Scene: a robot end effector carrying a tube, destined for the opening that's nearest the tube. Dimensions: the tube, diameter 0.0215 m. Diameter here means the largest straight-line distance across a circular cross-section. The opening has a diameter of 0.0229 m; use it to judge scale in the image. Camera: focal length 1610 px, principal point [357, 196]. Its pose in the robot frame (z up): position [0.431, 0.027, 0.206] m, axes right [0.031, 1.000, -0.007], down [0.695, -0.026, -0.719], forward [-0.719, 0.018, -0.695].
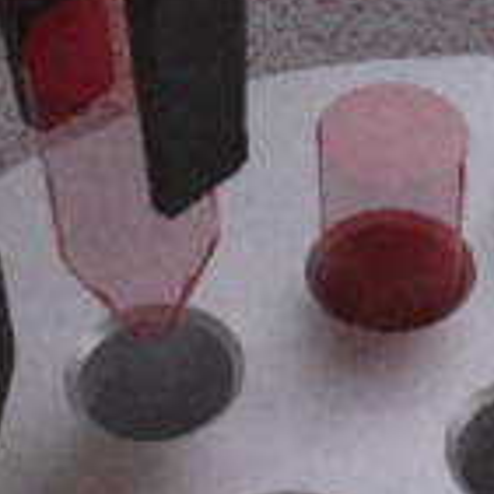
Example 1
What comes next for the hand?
It's lined up and straight, so slide it straight in.

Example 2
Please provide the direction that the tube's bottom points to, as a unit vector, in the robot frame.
[0.00, 0.00, -1.00]

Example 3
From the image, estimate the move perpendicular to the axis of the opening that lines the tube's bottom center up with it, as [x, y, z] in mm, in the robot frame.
[-0.4, -0.5, 0.0]

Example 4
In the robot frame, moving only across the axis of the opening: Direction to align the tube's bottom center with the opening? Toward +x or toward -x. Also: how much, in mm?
0 mm
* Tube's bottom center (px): [152, 330]
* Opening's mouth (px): [154, 370]
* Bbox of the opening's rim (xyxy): [75, 312, 233, 433]
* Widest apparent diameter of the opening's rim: 159 px
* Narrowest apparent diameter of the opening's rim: 120 px
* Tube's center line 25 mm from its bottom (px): [134, 203]
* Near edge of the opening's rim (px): [163, 432]
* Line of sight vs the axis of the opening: 40°
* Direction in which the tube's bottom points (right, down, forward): [0.00, 0.72, 0.70]
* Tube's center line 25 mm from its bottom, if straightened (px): [133, 203]
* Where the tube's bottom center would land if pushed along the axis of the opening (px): [158, 372]
